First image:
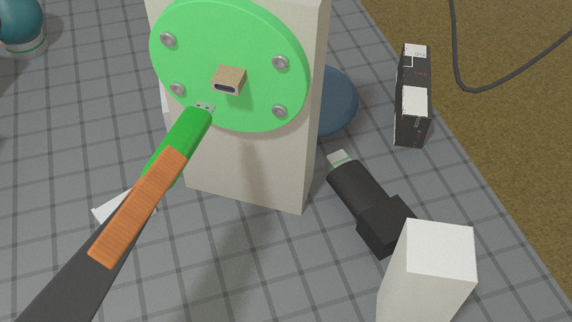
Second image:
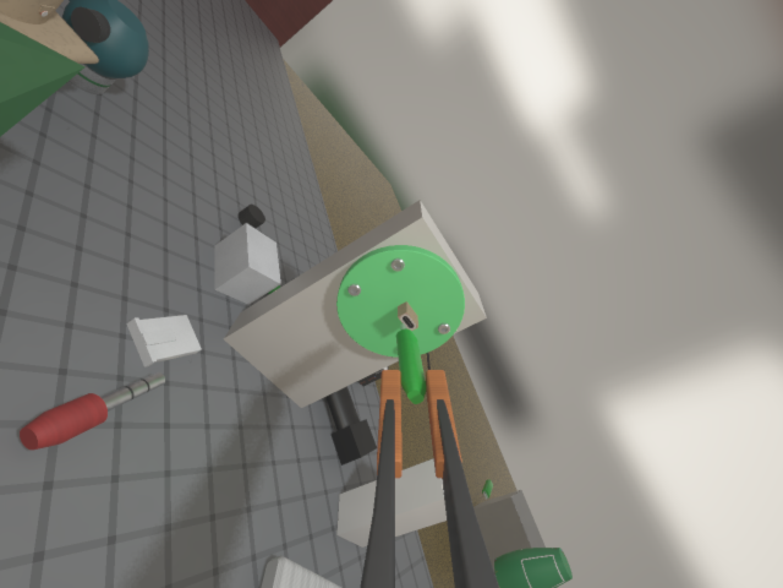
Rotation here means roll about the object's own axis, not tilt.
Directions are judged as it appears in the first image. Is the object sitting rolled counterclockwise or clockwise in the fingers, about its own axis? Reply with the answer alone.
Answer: counterclockwise
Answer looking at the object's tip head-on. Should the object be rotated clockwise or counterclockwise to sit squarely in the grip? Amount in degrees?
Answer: counterclockwise, 31°
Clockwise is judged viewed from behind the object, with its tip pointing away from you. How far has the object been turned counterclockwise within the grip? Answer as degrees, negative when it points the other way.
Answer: 31
